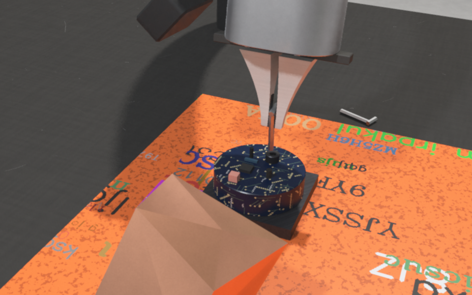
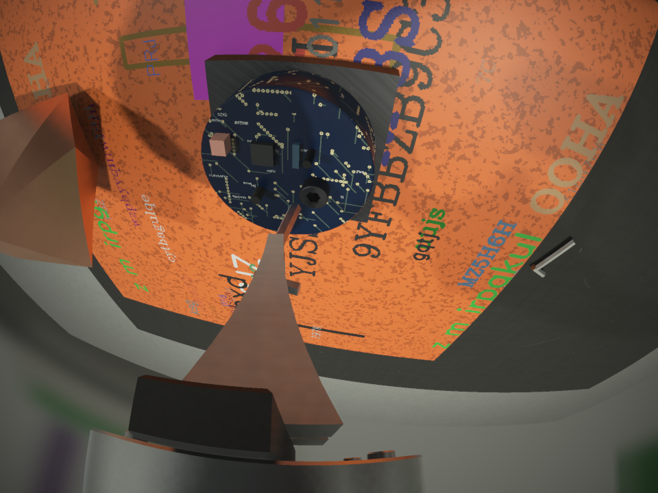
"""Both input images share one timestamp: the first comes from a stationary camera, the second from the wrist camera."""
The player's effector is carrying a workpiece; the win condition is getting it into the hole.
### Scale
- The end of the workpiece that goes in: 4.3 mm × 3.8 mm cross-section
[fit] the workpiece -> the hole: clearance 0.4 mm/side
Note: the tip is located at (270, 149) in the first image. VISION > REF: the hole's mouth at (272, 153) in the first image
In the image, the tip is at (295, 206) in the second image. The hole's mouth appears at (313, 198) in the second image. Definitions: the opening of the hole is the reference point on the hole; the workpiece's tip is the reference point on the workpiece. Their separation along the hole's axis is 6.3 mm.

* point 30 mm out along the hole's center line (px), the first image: (275, 118)
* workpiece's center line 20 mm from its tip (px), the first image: (271, 127)
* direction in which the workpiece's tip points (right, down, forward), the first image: [0.00, 0.80, 0.60]
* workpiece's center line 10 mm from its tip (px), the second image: (286, 225)
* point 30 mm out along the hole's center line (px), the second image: (295, 261)
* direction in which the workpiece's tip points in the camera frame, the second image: [0.24, -0.73, 0.65]
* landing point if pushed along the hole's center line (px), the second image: (299, 195)
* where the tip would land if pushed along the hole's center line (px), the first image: (270, 156)

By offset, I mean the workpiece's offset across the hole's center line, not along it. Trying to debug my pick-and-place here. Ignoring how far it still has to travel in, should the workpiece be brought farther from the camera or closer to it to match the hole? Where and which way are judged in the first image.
Farther

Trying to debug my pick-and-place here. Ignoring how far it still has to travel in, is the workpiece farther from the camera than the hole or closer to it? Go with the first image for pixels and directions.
Closer

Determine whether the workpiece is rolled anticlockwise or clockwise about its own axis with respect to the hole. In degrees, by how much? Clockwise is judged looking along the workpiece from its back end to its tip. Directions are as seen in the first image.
0°

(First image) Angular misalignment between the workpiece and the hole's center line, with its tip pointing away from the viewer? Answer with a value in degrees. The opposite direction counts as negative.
5

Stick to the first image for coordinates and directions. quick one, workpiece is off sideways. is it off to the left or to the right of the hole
to the left

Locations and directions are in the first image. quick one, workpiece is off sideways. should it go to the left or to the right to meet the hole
to the right
